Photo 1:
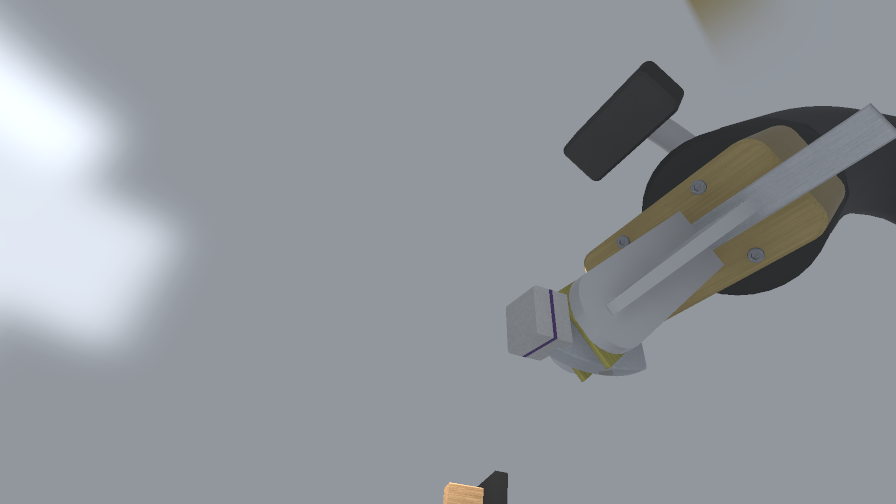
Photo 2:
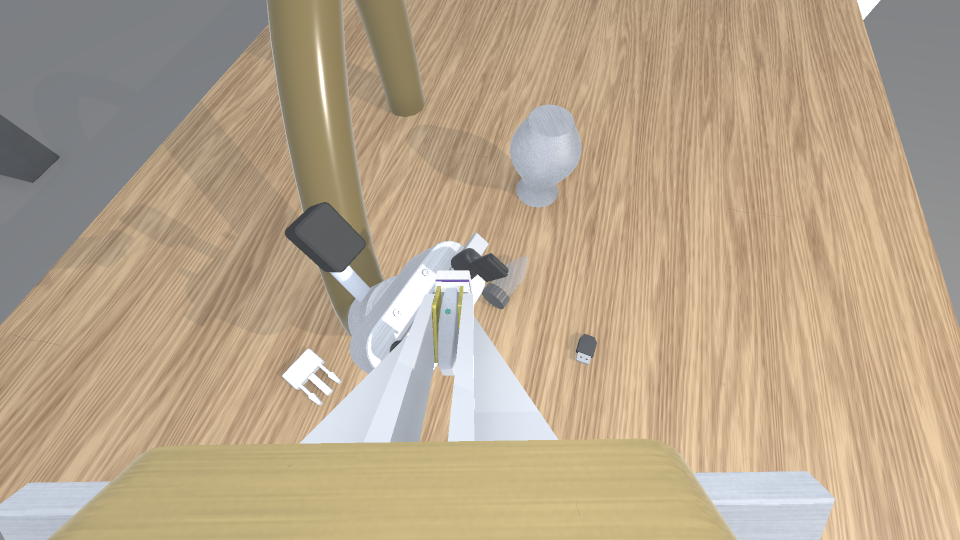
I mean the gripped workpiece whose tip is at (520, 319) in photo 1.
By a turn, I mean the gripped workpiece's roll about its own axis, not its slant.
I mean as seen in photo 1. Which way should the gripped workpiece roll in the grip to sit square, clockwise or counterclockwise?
Counterclockwise
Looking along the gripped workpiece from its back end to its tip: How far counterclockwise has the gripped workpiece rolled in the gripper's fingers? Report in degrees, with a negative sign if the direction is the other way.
+4
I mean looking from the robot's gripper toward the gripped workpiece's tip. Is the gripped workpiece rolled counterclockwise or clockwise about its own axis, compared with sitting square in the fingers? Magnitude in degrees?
Counterclockwise, 4 deg
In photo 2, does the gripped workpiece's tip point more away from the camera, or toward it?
Away
